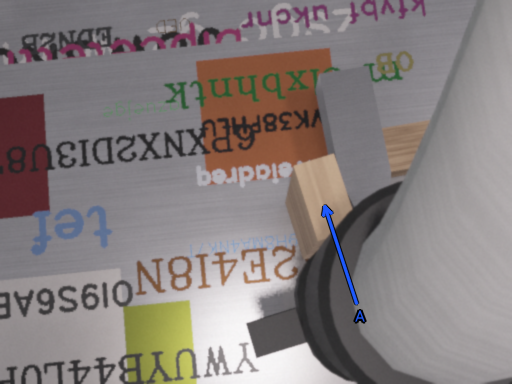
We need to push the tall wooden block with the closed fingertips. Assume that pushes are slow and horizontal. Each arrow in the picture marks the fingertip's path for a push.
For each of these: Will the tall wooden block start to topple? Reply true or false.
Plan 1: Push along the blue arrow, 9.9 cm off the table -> true
